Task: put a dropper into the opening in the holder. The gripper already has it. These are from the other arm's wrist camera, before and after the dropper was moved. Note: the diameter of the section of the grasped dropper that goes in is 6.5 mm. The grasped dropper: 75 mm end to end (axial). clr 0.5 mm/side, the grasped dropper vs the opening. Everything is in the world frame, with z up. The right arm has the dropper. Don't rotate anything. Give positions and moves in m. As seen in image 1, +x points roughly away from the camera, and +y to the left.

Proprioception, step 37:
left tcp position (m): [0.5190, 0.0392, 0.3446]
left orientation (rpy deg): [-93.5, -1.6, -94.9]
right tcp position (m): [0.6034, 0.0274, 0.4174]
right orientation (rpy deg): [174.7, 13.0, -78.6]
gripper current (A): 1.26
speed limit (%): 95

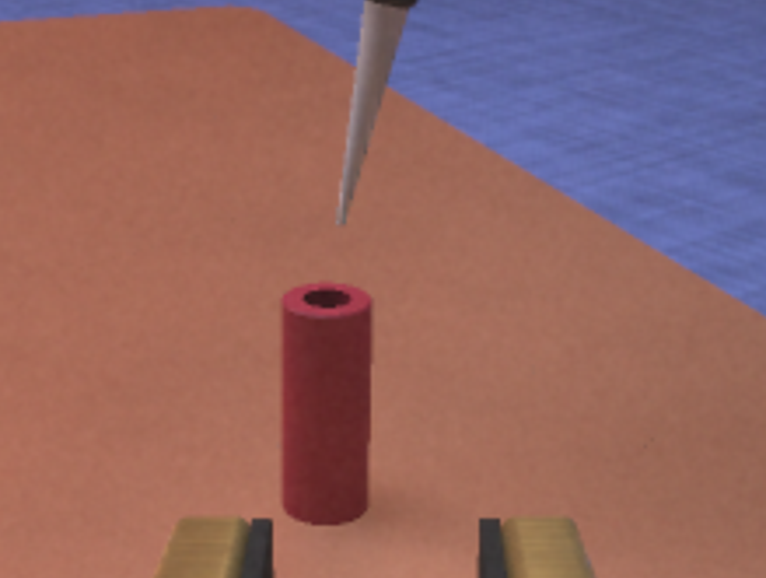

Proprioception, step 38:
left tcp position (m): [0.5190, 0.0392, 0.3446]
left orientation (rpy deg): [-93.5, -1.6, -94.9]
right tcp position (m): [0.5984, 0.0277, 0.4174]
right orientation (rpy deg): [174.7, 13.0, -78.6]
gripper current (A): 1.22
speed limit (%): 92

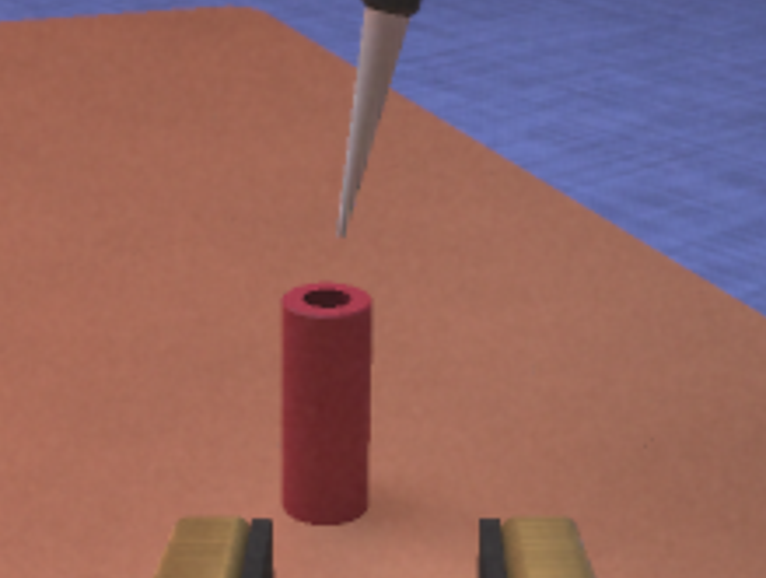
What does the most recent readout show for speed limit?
92%
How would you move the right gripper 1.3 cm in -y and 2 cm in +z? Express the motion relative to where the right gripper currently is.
[0.0000, -0.0130, 0.0200]
